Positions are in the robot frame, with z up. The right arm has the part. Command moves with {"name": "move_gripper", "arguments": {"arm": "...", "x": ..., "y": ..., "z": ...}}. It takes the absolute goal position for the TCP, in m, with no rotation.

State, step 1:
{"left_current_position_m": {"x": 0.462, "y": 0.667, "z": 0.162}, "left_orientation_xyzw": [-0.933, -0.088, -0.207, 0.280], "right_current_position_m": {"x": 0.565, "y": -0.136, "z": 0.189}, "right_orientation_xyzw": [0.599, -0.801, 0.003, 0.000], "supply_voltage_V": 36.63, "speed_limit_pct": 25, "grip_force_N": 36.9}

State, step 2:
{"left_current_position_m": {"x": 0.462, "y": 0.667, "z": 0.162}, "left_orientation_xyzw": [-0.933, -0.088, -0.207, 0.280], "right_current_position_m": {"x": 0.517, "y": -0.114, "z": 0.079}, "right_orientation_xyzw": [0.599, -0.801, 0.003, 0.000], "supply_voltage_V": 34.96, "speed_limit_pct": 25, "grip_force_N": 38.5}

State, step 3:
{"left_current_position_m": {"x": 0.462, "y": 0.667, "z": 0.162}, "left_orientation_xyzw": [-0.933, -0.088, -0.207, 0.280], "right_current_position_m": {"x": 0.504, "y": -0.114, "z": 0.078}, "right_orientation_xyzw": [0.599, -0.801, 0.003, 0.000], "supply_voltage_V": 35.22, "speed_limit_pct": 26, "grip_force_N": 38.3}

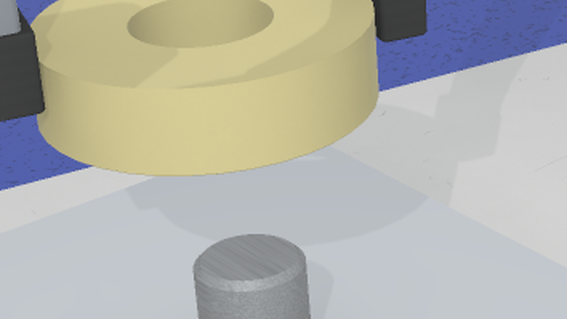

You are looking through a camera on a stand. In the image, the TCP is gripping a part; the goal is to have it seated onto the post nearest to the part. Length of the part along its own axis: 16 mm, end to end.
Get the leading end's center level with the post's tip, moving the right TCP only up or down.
{"name": "move_gripper", "arguments": {"arm": "right", "x": 0.504, "y": -0.114, "z": 0.046}}
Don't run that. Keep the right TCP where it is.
{"name": "move_gripper", "arguments": {"arm": "right", "x": 0.504, "y": -0.114, "z": 0.078}}
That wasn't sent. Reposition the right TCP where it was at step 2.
{"name": "move_gripper", "arguments": {"arm": "right", "x": 0.517, "y": -0.114, "z": 0.079}}
